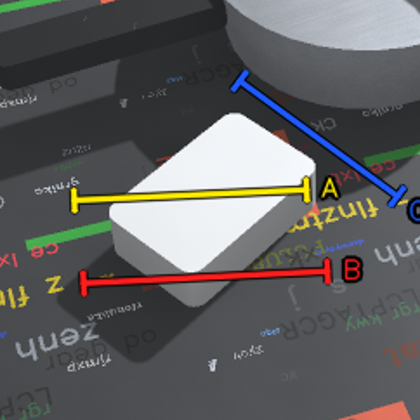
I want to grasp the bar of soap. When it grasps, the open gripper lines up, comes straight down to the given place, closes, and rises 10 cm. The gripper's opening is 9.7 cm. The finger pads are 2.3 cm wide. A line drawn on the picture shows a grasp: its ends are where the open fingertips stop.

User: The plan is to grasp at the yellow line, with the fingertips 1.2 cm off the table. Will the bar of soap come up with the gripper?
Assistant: No.
